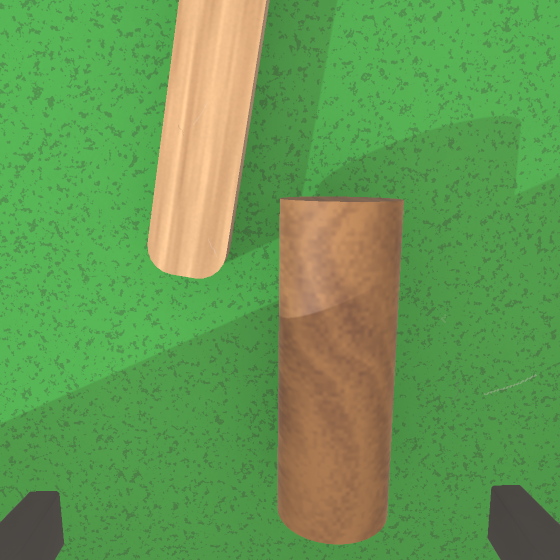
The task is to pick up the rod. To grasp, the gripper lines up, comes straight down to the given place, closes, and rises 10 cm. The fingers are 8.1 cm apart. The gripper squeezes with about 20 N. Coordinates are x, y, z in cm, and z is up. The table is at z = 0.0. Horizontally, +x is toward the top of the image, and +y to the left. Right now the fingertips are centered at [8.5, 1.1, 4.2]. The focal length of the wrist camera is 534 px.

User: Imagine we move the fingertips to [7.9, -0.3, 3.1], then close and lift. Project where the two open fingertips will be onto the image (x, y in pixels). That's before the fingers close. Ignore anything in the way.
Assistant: [153, 509] and [533, 504]

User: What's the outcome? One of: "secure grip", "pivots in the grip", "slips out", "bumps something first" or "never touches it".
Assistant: never touches it

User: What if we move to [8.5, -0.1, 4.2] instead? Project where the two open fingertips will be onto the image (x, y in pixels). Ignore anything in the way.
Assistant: [127, 518] and [553, 512]

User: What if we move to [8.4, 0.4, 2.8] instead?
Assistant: [123, 479] and [495, 474]

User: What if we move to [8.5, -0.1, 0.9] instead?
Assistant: [162, 433] and [484, 429]
